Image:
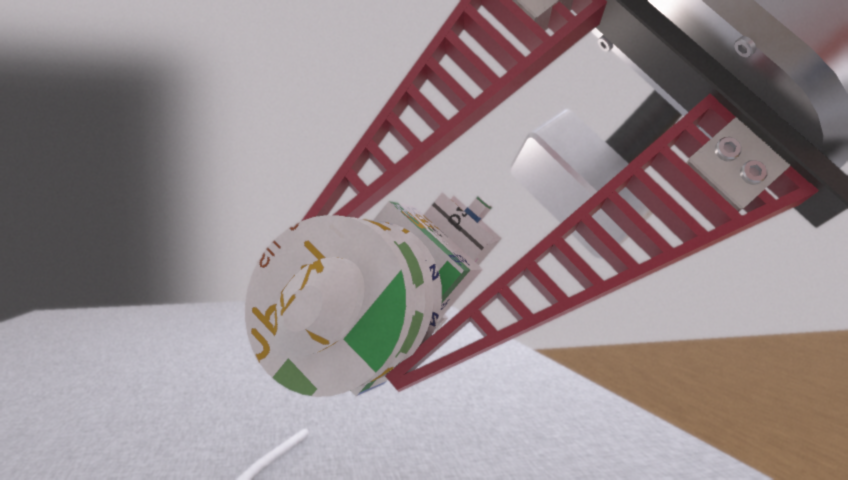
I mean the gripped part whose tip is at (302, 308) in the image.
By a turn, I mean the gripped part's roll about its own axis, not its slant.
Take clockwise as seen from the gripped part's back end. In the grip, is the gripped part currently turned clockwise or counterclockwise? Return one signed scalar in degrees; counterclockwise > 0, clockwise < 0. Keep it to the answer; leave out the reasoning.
-5
